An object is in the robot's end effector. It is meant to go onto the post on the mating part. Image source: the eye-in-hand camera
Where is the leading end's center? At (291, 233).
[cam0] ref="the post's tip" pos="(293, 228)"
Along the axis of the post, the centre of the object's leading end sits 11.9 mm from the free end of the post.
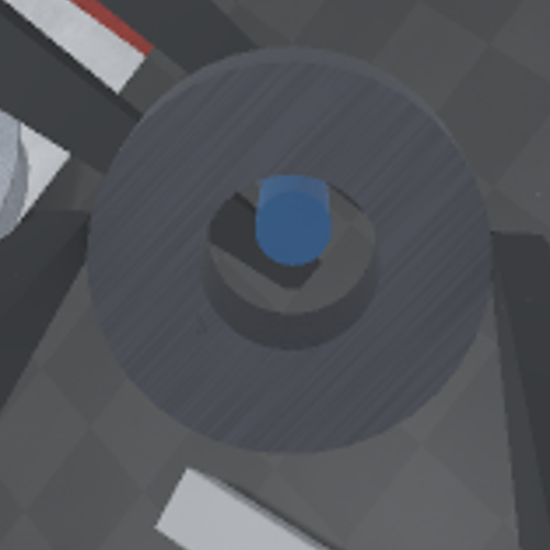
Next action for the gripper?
It's lined up and straight, so push it straight on.

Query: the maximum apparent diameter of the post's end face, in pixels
76 px

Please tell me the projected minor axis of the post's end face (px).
73 px

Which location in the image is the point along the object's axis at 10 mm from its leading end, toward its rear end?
(291, 253)

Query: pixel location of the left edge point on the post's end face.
(255, 228)

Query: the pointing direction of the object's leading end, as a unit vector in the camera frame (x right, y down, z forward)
[-0.04, -0.21, 0.98]

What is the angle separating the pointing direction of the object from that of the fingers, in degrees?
6°

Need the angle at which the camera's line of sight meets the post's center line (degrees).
13°

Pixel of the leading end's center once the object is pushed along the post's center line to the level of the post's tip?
(292, 212)

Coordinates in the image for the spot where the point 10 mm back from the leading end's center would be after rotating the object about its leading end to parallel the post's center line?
(291, 253)

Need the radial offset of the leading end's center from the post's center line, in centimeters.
0.22 cm
